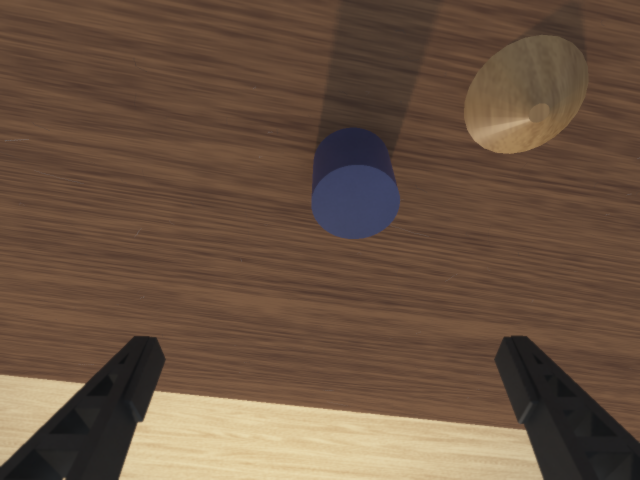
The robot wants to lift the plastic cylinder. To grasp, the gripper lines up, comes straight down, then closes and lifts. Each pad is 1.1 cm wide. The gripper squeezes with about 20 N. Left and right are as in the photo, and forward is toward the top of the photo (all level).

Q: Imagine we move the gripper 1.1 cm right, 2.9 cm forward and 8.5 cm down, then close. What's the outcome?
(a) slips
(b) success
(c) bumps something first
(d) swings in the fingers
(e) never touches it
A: a

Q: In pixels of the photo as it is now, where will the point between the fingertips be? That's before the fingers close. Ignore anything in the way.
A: (355, 135)
